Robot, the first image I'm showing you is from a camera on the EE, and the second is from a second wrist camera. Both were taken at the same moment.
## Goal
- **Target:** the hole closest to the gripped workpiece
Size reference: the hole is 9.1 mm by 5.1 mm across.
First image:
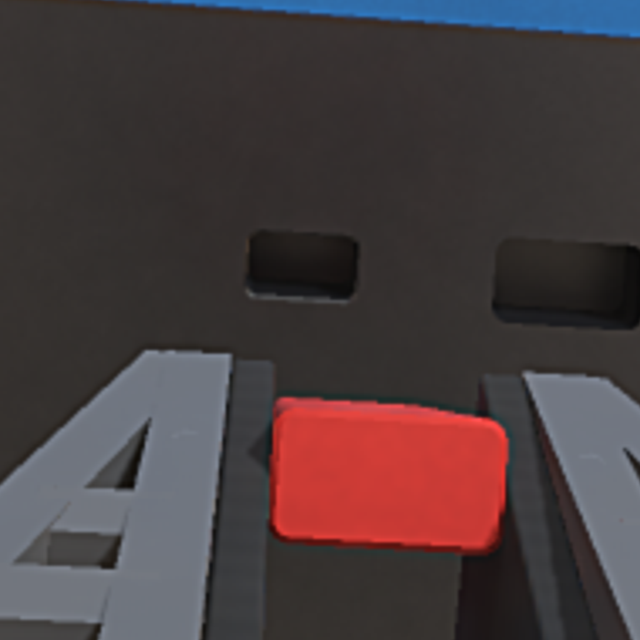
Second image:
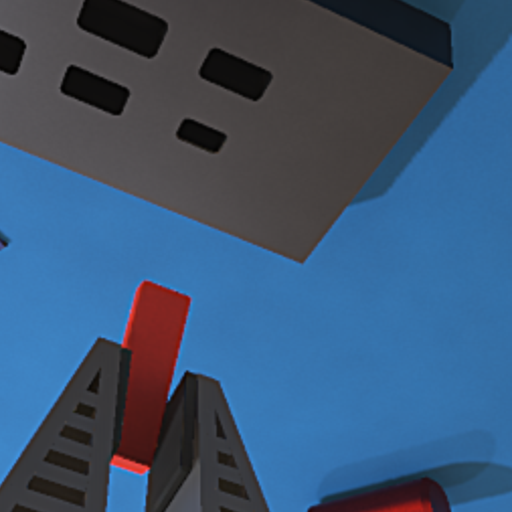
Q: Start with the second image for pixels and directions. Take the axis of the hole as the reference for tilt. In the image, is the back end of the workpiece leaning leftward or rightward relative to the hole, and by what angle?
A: Leftward, 3°

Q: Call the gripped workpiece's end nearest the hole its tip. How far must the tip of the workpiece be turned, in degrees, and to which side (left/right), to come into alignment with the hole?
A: 3 degrees, left

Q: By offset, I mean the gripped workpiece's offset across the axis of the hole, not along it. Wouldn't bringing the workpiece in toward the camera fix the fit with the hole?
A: No

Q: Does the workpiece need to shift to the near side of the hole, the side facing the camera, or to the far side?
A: far

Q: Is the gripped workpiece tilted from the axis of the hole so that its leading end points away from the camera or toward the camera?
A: Toward

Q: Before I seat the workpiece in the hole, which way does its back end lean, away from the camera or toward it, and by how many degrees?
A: Away from the camera, by 13 degrees.

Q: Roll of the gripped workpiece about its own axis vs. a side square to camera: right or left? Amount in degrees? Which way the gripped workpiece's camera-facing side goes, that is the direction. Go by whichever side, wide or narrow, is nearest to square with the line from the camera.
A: Right, 13°
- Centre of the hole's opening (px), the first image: [302, 266]
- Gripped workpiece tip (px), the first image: [347, 446]
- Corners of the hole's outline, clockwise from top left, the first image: [250, 232], [359, 239], [354, 301], [245, 294]
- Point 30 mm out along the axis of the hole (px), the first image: [307, 346]
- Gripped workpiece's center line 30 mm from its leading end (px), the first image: [387, 479]
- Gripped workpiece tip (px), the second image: [164, 293]
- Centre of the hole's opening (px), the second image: [201, 136]
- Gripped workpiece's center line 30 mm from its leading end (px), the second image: [122, 457]
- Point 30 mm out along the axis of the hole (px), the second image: [182, 242]
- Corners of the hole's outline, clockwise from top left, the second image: [185, 117], [228, 136], [217, 154], [175, 136]
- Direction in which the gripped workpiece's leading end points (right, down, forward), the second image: [0.21, -0.89, 0.39]
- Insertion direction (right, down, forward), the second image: [0.14, -0.80, 0.59]
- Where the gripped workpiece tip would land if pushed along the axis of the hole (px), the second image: [195, 124]
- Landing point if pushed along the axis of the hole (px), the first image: [326, 293]
